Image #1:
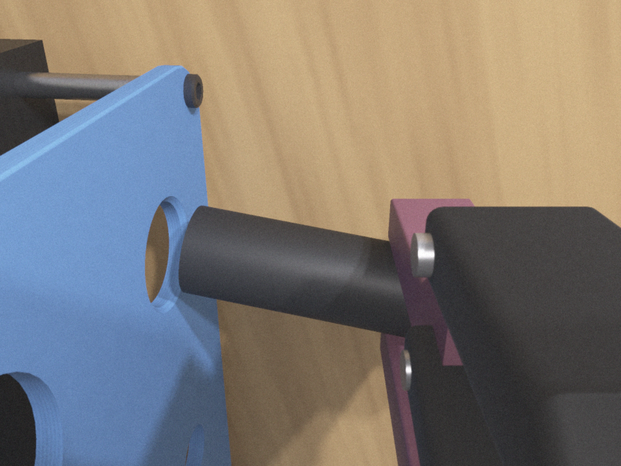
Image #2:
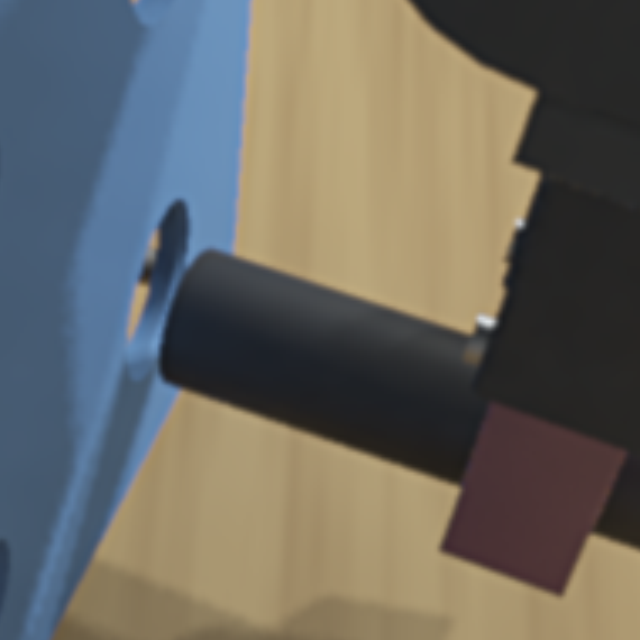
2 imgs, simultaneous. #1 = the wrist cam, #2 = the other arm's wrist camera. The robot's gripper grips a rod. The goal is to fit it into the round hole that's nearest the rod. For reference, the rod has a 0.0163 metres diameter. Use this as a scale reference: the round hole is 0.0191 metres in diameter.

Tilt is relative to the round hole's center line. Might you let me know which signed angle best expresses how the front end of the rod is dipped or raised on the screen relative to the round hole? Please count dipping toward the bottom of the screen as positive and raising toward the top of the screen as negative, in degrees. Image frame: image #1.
-7°
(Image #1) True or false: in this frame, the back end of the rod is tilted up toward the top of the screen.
False
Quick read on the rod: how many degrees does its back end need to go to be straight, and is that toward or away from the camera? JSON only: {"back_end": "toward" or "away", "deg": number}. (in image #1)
{"back_end": "toward", "deg": 3}
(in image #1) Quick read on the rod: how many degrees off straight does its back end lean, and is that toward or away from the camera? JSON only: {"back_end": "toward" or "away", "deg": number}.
{"back_end": "away", "deg": 3}
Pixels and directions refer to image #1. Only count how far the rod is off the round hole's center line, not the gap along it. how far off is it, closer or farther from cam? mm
farther, 2.3 mm
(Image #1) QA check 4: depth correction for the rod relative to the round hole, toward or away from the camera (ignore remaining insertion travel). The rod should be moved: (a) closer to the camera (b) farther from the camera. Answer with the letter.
a
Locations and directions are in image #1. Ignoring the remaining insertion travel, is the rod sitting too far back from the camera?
Yes.
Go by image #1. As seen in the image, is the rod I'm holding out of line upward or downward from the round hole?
upward
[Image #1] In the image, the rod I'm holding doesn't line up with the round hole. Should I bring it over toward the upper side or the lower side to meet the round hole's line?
lower
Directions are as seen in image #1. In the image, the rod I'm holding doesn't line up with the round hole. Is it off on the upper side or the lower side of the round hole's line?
upper
